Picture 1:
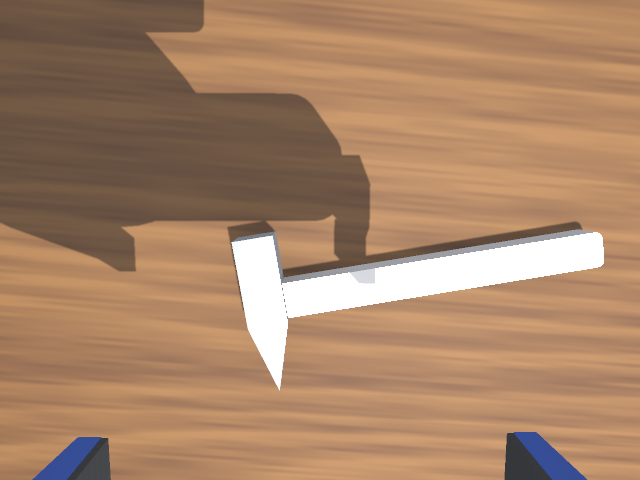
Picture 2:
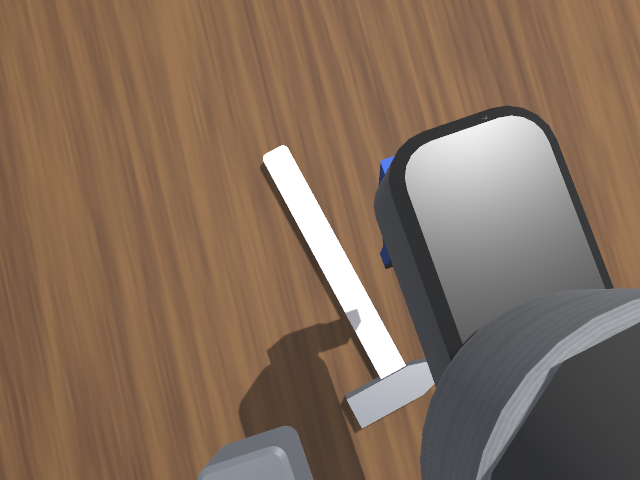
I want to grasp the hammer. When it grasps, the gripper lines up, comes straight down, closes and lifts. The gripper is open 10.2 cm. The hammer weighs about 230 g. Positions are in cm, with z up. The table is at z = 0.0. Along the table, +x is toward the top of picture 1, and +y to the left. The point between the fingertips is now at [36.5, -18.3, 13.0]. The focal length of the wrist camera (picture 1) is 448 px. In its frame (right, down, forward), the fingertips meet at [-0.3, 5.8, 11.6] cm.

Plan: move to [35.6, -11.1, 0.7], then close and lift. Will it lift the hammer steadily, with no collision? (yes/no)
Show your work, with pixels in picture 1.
Open fingertips: [77, 339] and [271, 338]
Their height above the table: 0.7 cm
Way in: a finger hits the hammer at [270, 332].
Answer: no

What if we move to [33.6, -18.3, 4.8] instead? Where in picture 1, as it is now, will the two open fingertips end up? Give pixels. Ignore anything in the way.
[195, 412] and [422, 410]

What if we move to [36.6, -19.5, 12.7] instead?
[163, 452] and [544, 447]
